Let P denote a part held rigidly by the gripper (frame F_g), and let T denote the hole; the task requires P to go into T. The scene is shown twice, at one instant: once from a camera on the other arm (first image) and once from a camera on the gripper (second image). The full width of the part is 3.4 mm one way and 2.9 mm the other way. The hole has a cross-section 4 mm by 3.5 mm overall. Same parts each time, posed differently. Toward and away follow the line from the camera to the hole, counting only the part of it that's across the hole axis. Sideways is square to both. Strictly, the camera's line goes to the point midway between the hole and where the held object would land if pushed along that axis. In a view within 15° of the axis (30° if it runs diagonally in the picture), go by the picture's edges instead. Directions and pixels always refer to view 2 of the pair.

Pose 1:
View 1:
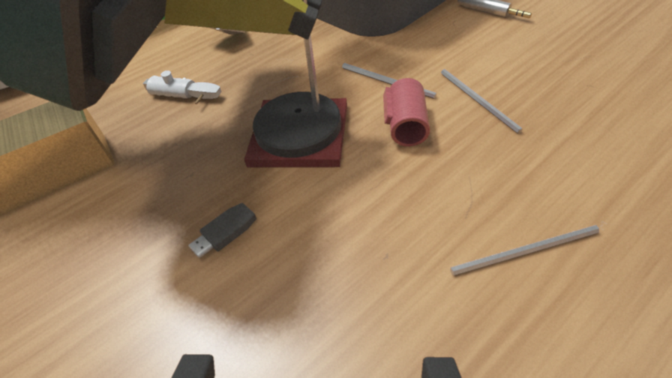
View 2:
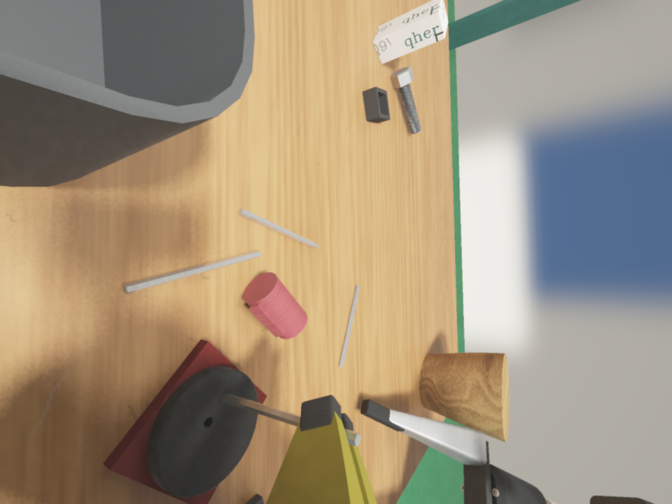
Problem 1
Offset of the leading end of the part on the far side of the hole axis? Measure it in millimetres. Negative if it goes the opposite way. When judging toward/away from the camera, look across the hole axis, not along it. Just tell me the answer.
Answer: +1.7
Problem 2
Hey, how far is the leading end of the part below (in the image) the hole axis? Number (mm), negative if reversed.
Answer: -9.2
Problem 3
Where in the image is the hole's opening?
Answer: (208, 422)
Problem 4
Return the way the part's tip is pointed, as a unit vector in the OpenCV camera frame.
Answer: [-0.83, 0.07, 0.55]
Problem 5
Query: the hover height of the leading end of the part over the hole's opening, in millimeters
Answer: 0.2 mm

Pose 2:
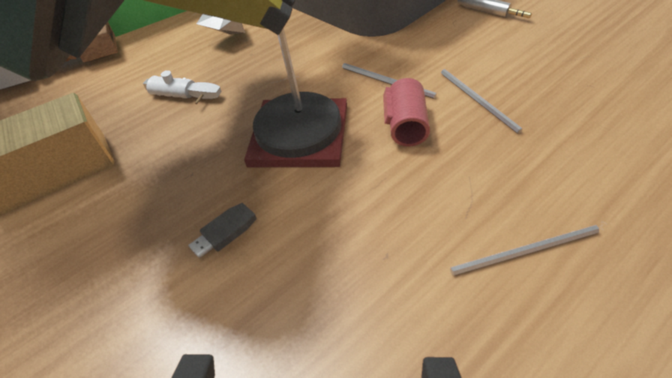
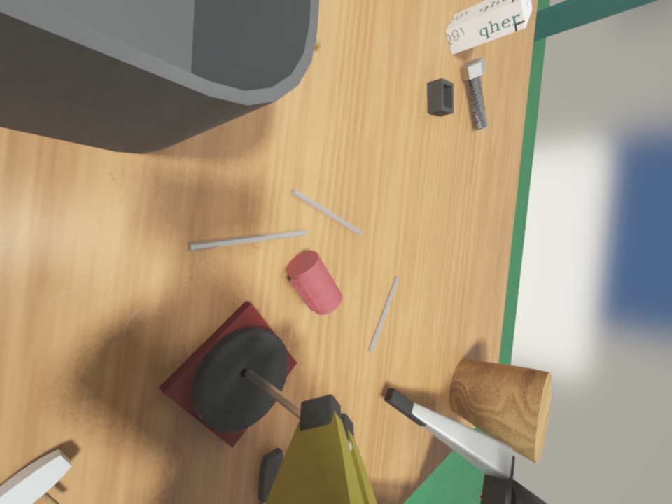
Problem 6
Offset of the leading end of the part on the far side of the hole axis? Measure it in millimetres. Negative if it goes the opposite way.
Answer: +0.9
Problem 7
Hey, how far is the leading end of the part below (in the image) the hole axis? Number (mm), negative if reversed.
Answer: -0.9
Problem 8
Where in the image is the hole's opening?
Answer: (244, 373)
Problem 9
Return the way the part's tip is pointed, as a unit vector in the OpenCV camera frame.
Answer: [-0.68, -0.06, 0.73]
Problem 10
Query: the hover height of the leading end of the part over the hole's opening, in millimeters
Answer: 1.3 mm

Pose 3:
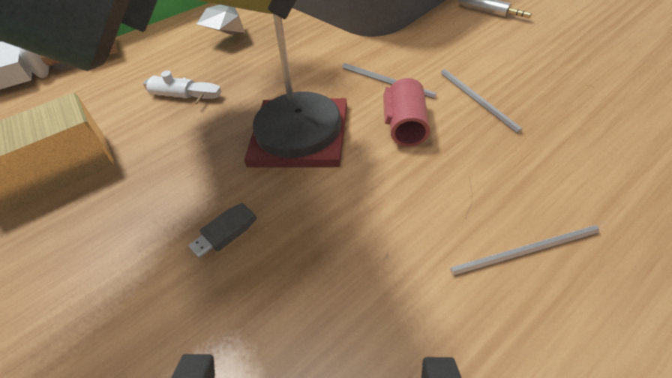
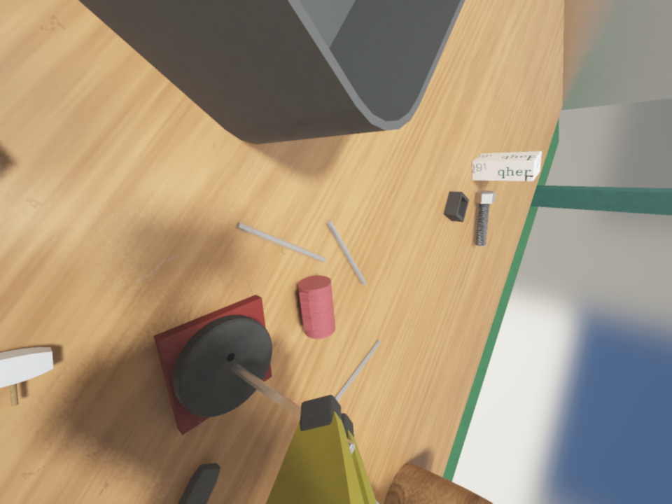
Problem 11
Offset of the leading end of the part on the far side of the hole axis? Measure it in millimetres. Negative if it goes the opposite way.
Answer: -1.2
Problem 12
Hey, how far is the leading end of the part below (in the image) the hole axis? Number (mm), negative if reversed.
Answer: +2.0
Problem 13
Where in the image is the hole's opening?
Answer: (230, 357)
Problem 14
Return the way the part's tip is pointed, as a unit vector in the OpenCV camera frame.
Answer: [-0.76, -0.14, 0.63]
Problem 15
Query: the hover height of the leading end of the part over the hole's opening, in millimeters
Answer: 7.5 mm

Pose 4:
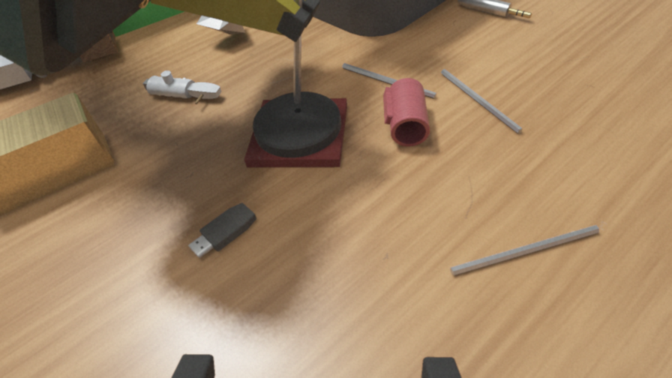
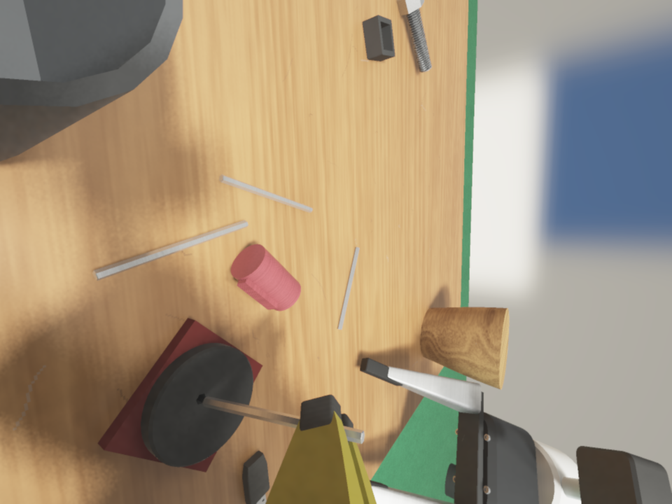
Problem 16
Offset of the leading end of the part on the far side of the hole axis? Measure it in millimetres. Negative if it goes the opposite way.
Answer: -1.3
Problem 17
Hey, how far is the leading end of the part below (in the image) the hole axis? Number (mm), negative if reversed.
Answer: -0.1
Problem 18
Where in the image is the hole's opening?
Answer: (201, 398)
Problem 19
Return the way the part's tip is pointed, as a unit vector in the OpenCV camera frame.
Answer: [-0.92, 0.02, 0.38]
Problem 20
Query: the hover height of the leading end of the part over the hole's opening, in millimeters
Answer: 4.3 mm

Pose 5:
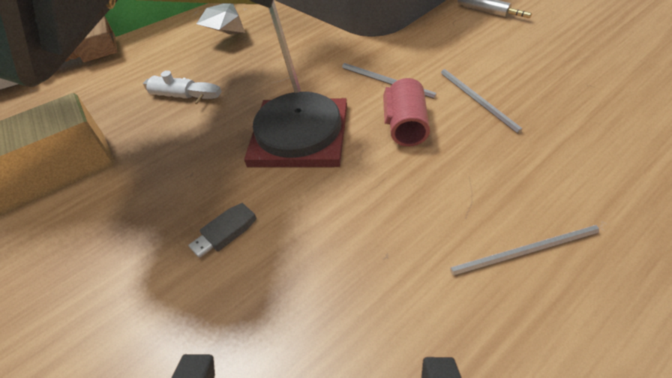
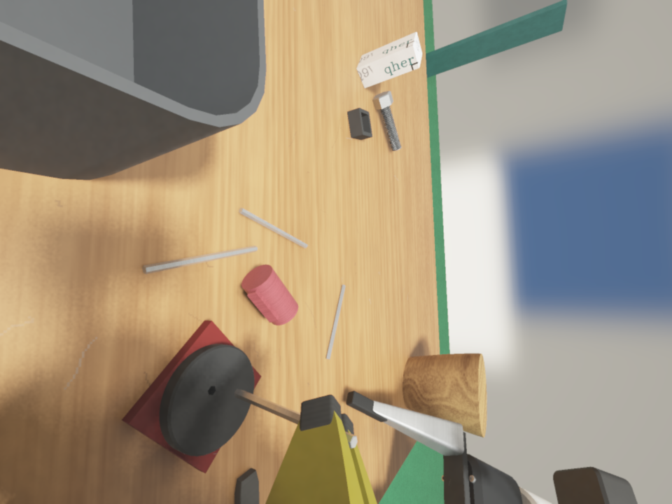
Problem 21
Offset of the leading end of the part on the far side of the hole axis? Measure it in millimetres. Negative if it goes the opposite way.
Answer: +1.9
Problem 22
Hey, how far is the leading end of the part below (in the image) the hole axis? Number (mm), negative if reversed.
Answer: -1.5
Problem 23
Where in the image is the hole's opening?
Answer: (211, 390)
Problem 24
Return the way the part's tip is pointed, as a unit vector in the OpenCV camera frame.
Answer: [-0.76, 0.07, 0.65]
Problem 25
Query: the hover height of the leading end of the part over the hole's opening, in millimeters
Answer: 12.5 mm
